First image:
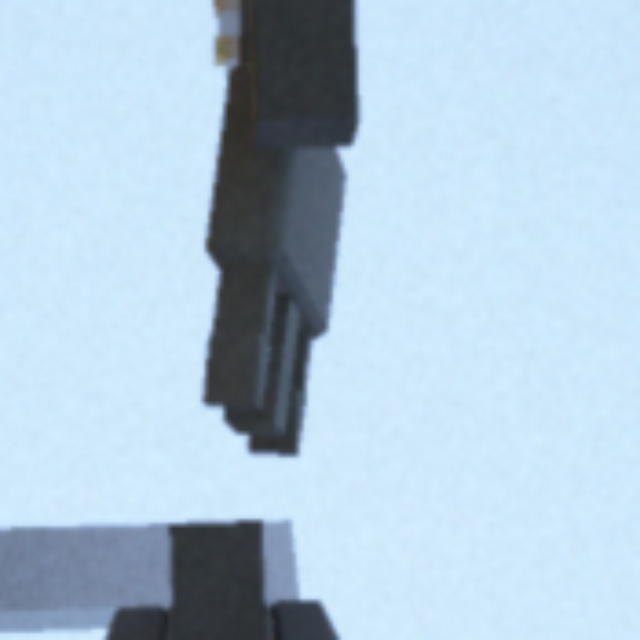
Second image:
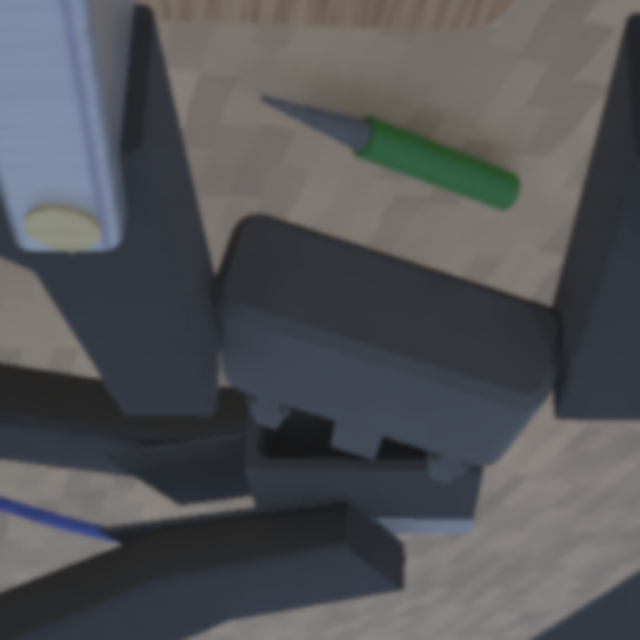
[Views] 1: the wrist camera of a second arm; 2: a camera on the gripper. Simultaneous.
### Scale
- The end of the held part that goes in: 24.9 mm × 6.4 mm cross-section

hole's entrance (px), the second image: [365, 431]
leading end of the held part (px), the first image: [252, 431]
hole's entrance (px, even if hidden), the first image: [216, 534]
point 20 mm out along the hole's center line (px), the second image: [363, 355]
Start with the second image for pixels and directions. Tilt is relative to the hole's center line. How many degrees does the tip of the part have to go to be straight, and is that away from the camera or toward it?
10°, toward the camera
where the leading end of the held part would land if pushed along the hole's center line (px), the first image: [257, 532]
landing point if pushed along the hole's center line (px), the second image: [362, 468]
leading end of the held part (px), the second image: [360, 427]
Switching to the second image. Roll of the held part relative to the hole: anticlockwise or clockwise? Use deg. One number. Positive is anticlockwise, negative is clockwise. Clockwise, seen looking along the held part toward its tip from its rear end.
-16
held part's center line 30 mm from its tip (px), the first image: [283, 192]
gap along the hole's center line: 12.1 mm
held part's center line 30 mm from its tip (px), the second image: [383, 343]
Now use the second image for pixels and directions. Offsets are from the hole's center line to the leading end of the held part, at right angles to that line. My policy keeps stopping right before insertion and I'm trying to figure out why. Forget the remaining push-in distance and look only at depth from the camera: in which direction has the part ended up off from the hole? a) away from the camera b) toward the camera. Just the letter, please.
b
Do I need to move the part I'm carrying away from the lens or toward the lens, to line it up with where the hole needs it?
I need to move it away from the lens.
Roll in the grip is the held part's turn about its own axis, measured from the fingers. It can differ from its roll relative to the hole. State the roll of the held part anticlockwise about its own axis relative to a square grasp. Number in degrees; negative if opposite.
-16
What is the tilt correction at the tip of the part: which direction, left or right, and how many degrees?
Right, 4°
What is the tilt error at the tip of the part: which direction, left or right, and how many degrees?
Left, 4°
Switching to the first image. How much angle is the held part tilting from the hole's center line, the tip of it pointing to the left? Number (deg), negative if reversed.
9
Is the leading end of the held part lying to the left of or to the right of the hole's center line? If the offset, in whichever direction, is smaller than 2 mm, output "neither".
right
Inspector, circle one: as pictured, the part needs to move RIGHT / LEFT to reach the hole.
Left
